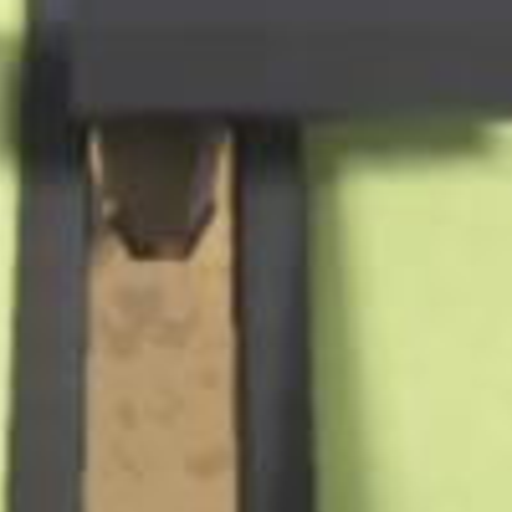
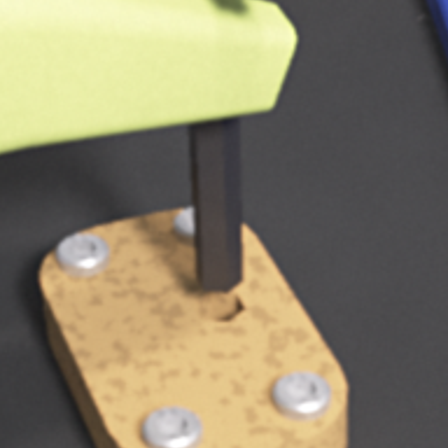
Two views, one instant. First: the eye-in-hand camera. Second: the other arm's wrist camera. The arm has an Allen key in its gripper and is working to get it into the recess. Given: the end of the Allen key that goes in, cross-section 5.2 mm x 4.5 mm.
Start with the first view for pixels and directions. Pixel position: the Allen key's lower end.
(160, 196)
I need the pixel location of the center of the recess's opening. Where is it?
(160, 208)
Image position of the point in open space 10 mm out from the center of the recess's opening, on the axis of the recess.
(153, 186)
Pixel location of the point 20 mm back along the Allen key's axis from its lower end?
(160, 144)
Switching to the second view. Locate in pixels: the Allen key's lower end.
(220, 281)
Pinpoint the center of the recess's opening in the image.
(218, 306)
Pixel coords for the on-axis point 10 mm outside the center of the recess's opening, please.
(214, 230)
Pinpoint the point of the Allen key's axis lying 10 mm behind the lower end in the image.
(217, 205)
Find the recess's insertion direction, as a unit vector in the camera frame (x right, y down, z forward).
[0.01, 0.78, 0.63]
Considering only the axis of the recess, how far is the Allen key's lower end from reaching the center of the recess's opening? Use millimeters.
3.4 mm
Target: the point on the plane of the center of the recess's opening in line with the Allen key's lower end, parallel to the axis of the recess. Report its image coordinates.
(221, 306)
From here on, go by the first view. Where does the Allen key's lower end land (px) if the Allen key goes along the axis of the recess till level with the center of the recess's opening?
(162, 203)
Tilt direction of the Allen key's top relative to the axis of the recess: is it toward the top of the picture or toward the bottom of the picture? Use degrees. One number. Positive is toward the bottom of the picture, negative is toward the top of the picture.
0
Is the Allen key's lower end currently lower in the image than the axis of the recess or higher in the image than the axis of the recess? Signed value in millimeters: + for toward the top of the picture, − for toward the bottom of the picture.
+0.2
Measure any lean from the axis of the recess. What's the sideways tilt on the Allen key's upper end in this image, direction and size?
Right, 2°
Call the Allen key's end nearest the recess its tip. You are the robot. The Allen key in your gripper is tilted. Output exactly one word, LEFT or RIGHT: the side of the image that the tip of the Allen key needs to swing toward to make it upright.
RIGHT
